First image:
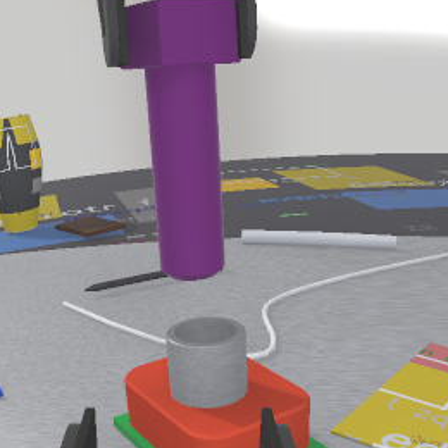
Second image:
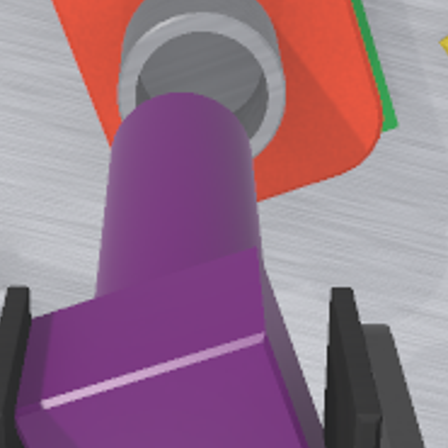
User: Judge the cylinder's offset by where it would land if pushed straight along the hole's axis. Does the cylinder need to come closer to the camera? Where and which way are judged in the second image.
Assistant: Yes.
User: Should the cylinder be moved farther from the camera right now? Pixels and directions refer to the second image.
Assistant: No
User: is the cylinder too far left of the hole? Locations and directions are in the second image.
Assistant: yes
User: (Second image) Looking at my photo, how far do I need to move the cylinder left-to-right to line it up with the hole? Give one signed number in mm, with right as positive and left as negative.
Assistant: +3 mm
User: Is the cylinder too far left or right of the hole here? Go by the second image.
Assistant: left
